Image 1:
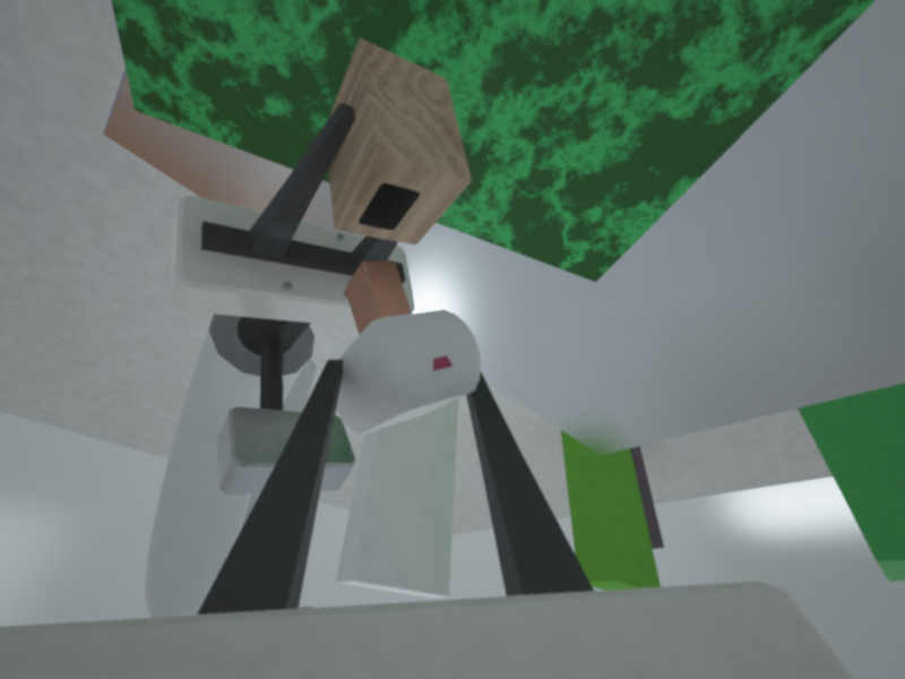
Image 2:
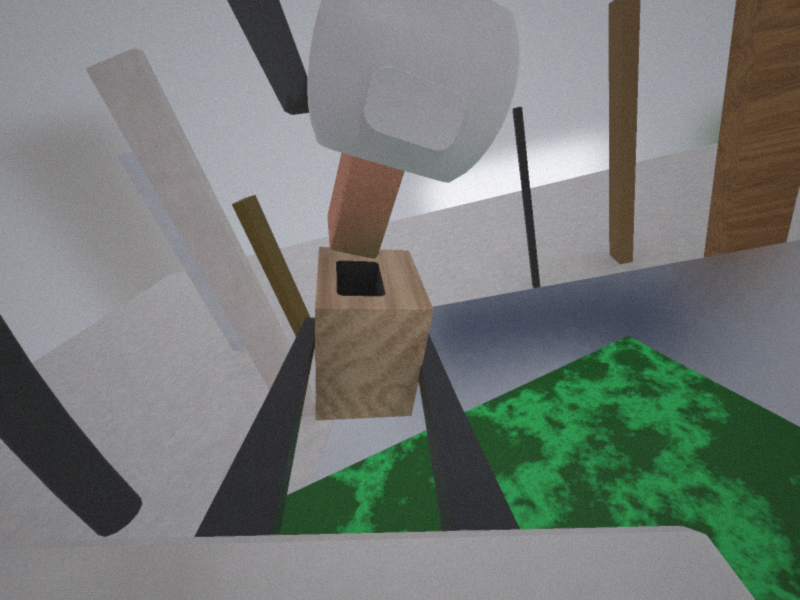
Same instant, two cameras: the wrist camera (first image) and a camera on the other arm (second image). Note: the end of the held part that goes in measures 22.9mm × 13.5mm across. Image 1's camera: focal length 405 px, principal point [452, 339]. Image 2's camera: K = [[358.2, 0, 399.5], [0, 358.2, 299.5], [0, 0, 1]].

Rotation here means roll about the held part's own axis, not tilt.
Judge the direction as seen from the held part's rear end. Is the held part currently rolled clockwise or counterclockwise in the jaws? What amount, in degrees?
23.0° clockwise
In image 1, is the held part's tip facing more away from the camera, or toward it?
Away
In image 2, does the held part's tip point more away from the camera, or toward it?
Away
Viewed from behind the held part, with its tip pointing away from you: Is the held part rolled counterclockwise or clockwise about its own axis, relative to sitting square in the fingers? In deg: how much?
23.0° clockwise
